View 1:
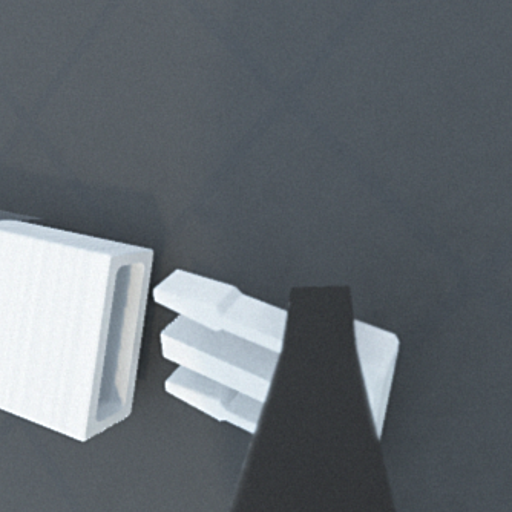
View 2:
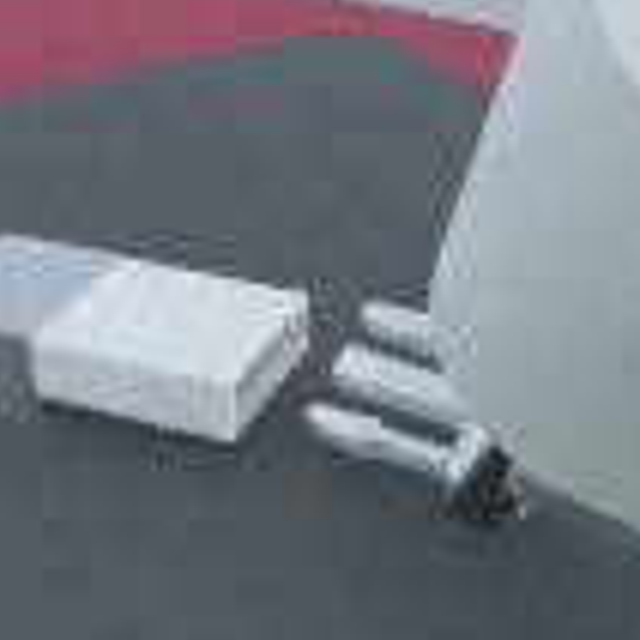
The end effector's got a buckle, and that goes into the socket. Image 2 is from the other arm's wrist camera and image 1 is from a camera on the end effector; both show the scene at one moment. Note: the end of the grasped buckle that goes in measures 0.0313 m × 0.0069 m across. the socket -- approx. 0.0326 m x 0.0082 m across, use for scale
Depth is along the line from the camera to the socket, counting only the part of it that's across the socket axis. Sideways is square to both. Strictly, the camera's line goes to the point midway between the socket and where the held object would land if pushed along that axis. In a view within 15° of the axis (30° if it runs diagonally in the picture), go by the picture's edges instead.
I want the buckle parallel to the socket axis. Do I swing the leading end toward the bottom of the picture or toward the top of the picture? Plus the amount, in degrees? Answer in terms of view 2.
Down, 4.6 deg
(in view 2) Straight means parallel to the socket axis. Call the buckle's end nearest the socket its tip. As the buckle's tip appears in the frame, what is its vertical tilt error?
Tip tilted up
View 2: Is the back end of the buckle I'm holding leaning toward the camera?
Yes.
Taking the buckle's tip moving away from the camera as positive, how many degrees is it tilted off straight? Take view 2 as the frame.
5.9°
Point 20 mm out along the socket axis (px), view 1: (200,363)
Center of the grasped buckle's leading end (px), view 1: (172,332)
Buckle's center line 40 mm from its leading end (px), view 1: (354,412)
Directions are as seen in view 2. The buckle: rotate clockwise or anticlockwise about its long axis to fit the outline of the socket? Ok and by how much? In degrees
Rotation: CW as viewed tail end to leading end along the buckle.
Clockwise, 27.7 deg
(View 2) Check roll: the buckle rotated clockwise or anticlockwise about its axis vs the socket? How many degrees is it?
Anticlockwise, 27.7 deg
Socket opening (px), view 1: (121,340)
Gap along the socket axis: 12.7 mm
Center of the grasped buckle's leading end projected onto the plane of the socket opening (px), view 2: (281,353)
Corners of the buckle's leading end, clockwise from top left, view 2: (369,301), (375,321), (313,434), (305,416)
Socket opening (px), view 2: (272,365)
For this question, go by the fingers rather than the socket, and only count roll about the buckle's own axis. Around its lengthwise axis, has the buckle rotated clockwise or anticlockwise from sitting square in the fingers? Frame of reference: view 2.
Anticlockwise
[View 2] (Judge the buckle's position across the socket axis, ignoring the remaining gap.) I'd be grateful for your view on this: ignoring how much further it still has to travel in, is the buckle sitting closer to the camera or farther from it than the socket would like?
farther
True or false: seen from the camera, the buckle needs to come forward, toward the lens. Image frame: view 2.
True
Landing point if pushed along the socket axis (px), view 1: (123,318)
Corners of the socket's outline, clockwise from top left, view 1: (117,266), (145,262), (124,408), (94,424)
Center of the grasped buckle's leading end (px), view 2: (341,367)
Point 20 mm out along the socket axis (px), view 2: (368,387)
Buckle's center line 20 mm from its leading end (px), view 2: (434,397)
